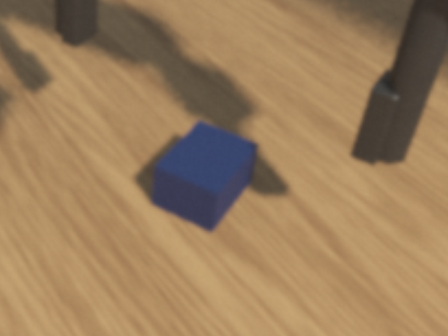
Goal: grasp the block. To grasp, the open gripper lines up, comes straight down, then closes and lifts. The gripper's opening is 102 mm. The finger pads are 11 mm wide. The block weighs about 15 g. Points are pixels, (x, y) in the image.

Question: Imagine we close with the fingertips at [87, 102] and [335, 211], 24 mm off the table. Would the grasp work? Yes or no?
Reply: No
